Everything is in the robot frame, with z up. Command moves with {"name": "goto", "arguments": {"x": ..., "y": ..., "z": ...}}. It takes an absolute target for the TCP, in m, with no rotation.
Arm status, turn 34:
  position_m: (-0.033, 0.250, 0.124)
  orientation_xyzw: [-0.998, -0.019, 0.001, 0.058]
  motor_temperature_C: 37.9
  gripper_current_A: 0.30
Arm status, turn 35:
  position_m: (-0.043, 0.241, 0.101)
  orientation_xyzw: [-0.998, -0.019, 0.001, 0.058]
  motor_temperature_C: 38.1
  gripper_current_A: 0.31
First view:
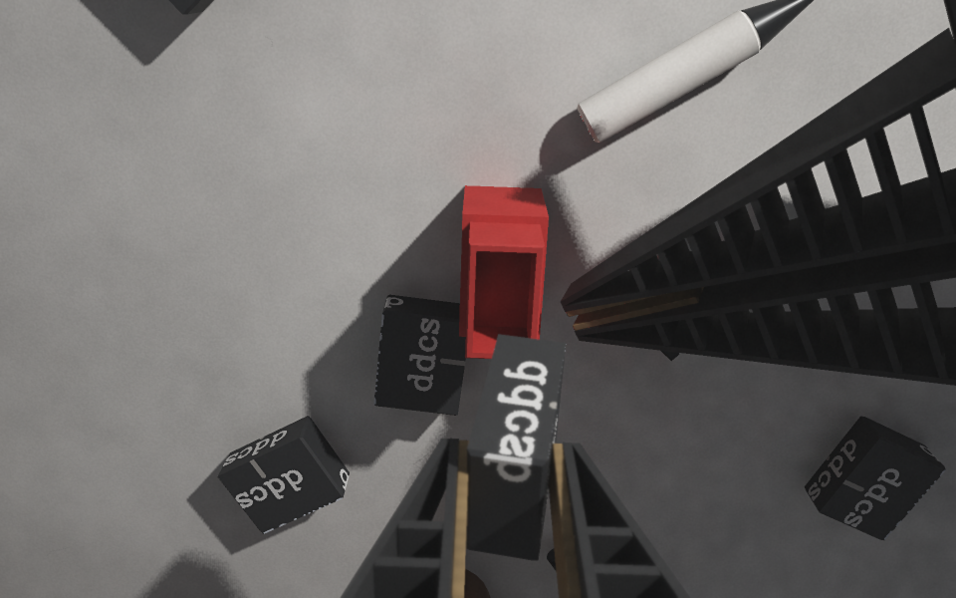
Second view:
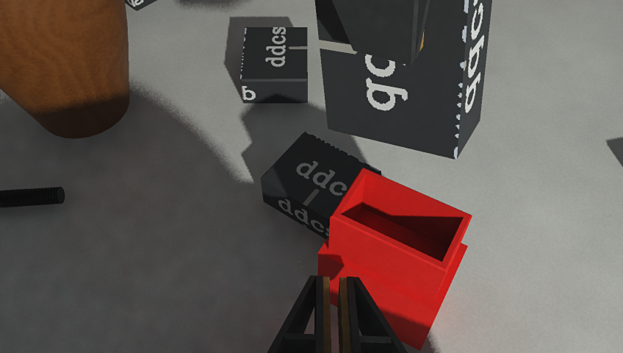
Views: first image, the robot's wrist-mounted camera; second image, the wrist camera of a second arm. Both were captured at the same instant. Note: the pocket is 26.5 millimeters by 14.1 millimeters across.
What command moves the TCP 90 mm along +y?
{"name": "goto", "arguments": {"x": -0.043, "y": 0.331, "z": 0.101}}
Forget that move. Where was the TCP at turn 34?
(-0.033, 0.250, 0.124)
